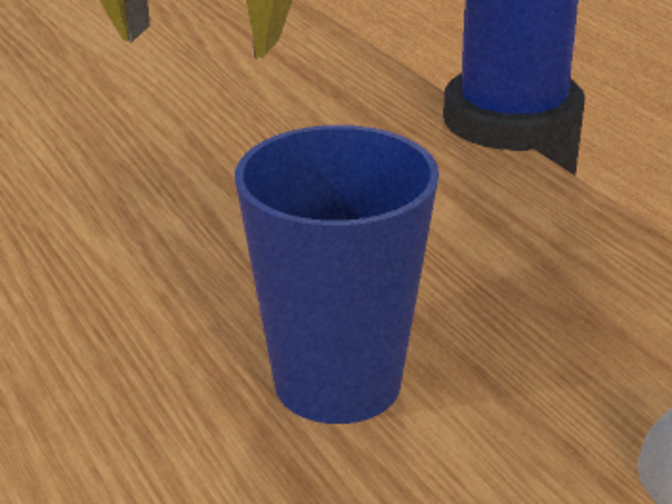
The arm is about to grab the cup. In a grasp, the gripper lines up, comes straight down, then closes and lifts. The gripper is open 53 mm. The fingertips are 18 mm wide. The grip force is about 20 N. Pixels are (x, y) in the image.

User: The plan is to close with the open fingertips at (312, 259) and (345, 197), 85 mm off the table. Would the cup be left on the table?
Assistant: Yes.
